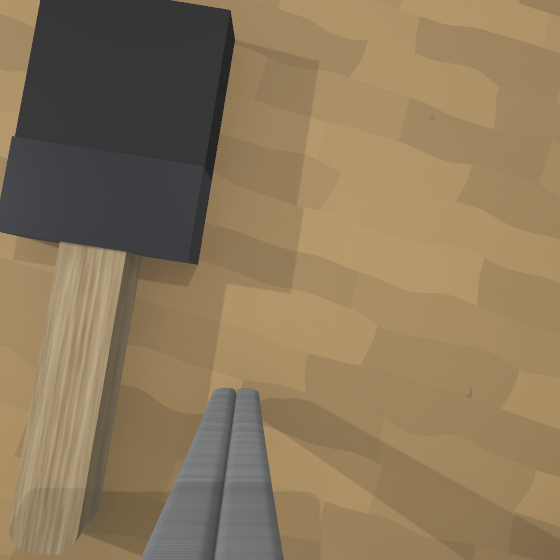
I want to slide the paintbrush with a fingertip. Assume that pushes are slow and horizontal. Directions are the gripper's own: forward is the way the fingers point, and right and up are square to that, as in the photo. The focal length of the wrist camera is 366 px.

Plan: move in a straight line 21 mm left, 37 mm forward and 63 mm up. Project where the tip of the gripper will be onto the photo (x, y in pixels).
(169, 142)

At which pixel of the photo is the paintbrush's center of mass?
(108, 217)

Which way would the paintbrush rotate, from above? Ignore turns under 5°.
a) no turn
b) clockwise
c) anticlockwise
c
